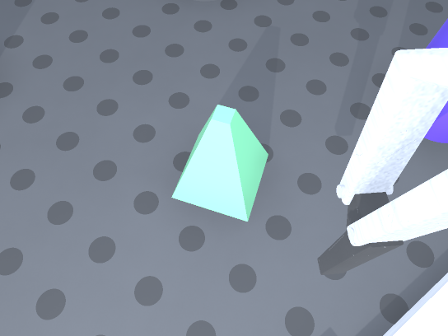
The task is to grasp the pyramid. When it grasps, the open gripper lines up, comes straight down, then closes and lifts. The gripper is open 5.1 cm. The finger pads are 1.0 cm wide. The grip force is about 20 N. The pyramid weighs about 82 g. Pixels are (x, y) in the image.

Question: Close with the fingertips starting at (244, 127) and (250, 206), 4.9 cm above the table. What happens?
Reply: A finger hits the pyramid on the way in.
